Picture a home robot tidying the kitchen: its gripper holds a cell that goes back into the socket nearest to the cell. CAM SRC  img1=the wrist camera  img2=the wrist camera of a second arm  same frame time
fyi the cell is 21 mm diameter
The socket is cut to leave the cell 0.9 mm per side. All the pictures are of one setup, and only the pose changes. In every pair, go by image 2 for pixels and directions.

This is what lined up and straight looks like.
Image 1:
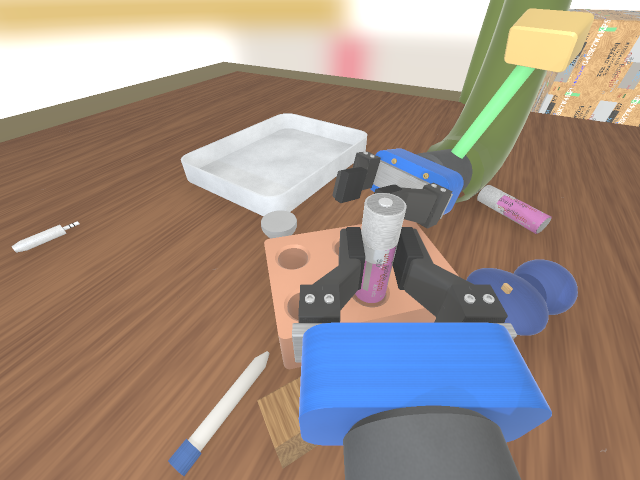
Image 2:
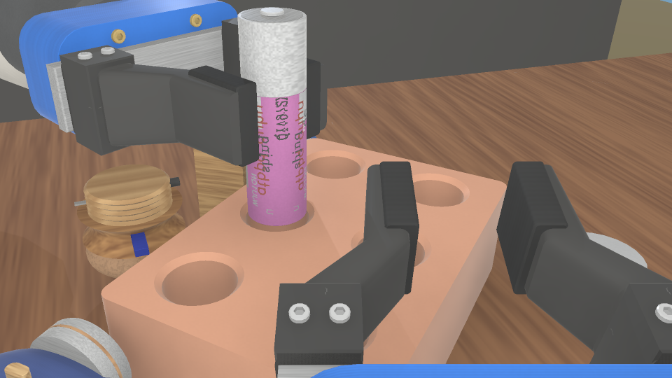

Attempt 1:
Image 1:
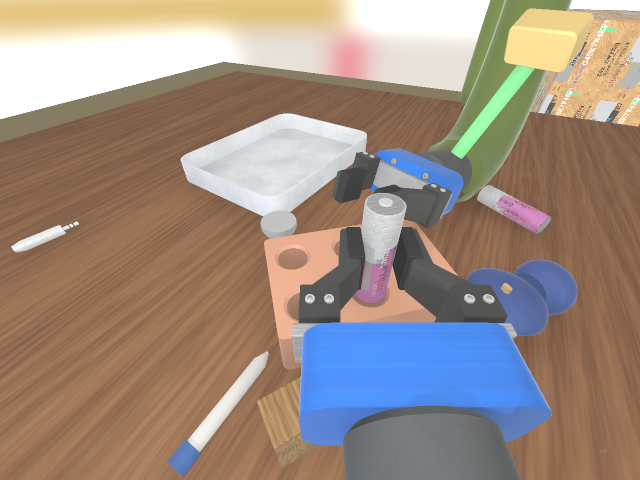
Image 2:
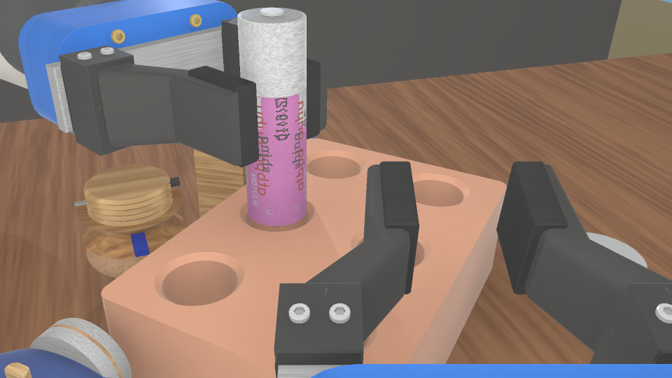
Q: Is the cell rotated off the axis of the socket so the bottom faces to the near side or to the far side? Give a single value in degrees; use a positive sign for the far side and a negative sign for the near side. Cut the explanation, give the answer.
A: 0

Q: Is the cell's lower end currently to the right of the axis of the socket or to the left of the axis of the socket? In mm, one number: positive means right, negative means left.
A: 0

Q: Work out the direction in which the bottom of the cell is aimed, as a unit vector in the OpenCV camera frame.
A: [-0.02, 0.87, 0.48]

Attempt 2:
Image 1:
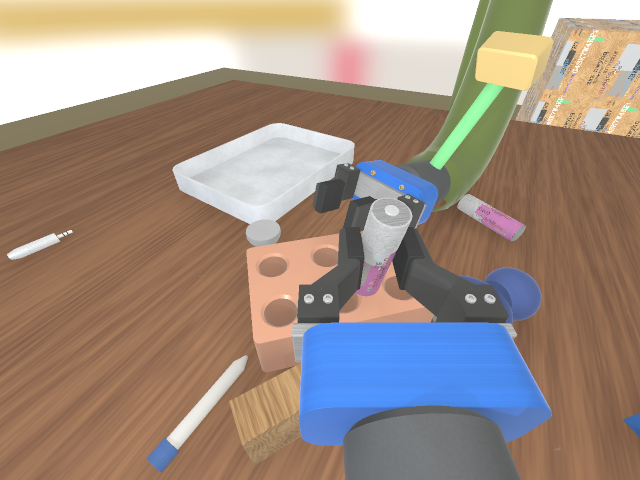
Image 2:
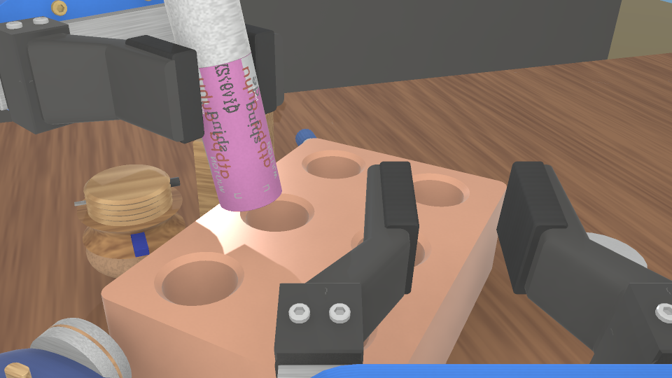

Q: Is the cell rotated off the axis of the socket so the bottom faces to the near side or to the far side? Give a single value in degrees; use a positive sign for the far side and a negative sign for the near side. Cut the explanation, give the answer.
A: -5

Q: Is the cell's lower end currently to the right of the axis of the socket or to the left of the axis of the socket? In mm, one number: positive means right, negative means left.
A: -9

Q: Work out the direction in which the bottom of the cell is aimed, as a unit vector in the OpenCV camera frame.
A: [0.16, 0.89, 0.42]

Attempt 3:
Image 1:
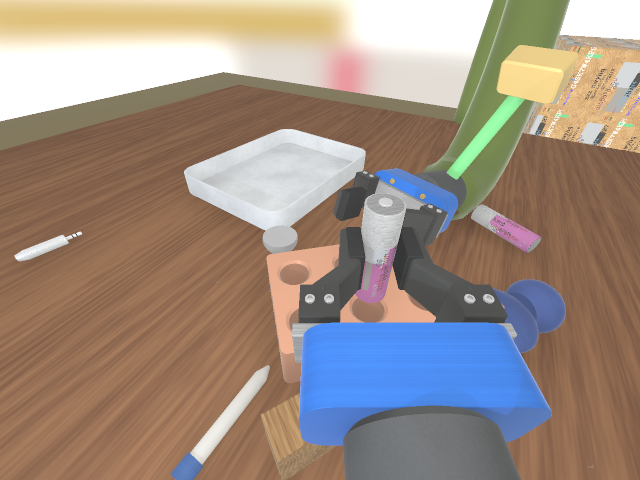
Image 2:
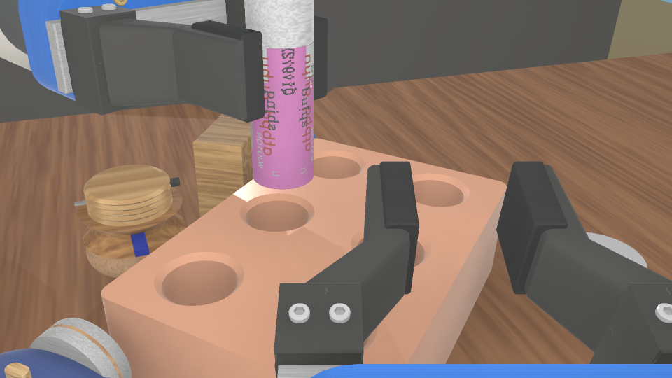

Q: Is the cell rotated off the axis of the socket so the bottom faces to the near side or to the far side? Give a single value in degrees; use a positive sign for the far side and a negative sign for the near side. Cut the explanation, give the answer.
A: -2

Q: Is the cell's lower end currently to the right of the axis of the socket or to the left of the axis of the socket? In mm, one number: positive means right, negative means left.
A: +2

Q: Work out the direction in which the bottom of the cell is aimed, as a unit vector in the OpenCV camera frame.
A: [-0.02, 0.89, 0.45]

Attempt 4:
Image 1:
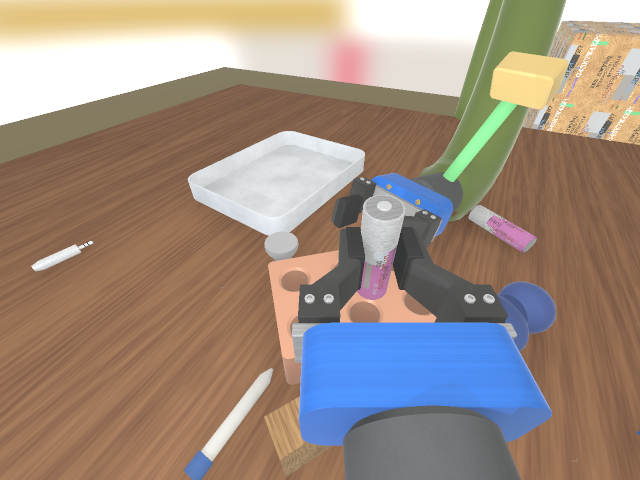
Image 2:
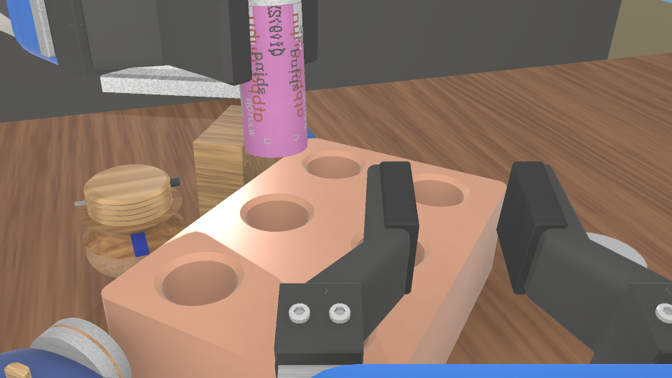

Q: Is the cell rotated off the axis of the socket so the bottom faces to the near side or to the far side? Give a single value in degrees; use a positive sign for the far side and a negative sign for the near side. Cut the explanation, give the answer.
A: -5

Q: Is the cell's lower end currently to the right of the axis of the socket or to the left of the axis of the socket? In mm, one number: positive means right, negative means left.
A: 0

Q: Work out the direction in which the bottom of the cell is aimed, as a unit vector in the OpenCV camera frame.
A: [0.02, 0.91, 0.41]

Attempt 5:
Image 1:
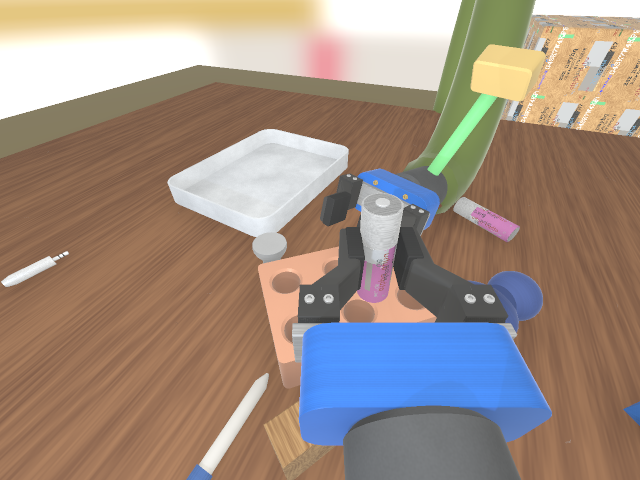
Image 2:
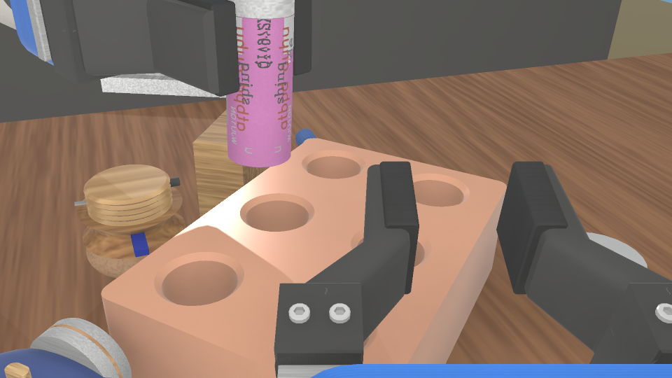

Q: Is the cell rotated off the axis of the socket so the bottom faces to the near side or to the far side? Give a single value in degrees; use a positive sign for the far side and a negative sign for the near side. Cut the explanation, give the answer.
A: -2

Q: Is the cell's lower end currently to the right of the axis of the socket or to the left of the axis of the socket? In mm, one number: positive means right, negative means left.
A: -5

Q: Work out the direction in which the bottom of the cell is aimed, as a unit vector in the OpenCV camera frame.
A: [-0.05, 0.89, 0.45]
